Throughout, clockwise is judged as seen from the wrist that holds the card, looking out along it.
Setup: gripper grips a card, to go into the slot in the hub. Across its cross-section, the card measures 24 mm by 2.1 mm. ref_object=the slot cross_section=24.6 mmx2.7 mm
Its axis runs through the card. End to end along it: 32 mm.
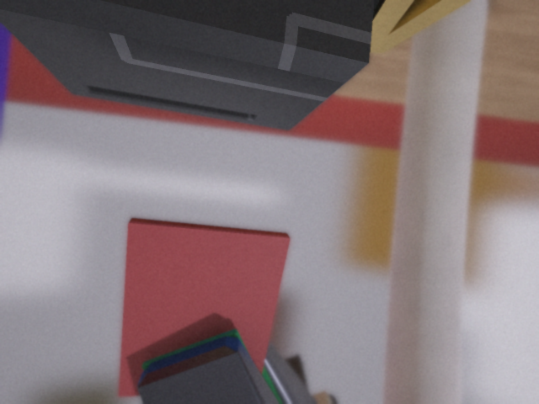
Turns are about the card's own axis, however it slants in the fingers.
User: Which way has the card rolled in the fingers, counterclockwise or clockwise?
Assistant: Clockwise

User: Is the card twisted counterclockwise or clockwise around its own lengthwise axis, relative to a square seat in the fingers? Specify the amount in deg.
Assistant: Clockwise, 6 degrees
